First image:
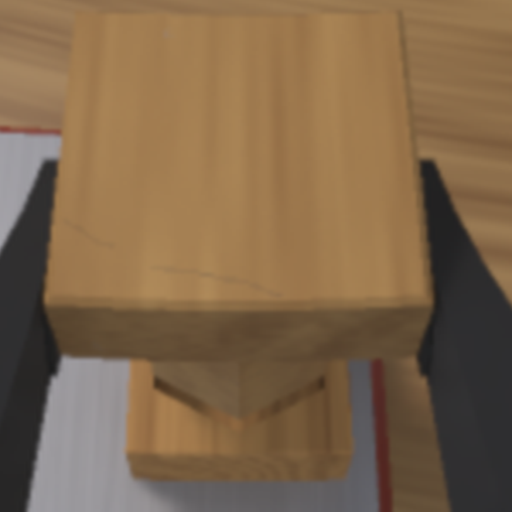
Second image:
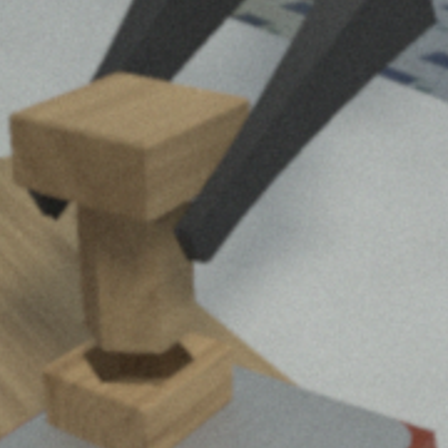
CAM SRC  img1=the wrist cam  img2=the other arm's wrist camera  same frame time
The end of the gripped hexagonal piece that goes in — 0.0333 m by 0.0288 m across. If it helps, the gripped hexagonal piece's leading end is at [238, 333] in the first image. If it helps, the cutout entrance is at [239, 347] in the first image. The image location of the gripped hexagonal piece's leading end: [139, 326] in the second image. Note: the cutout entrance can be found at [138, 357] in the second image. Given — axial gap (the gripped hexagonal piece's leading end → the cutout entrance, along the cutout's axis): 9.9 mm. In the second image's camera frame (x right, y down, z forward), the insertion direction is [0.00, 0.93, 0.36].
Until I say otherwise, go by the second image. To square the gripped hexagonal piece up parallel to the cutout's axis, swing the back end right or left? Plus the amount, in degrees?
0°
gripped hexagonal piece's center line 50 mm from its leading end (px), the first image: [238, 210]
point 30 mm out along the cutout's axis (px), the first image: [239, 284]
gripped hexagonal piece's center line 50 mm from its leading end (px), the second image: [132, 168]
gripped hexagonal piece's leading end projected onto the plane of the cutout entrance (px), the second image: [140, 355]
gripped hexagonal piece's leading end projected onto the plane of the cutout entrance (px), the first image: [238, 352]
